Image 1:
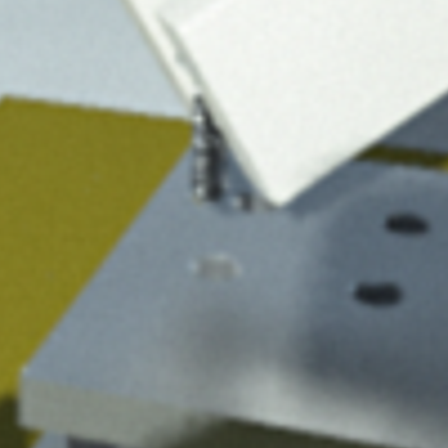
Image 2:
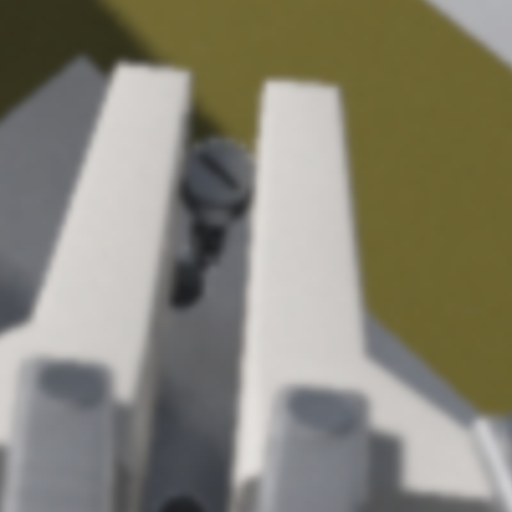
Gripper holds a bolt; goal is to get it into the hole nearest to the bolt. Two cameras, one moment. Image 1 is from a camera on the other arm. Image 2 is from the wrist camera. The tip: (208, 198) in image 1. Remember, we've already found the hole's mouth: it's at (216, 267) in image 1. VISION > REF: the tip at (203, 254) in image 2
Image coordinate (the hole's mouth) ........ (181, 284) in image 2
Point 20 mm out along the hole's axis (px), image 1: (225, 93)
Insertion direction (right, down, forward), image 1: [0.00, 0.84, 0.54]
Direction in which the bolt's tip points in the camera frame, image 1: [0.02, 0.86, 0.50]
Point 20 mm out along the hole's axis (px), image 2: (187, 201)
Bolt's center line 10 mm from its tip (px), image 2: (211, 212)
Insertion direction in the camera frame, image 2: [-0.04, 0.60, 0.80]
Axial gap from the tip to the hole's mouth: 7.4 mm
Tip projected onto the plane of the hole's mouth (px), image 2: (201, 283)
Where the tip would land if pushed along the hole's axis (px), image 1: (205, 259)

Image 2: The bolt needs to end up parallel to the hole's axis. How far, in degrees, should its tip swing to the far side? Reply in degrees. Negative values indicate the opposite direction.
0
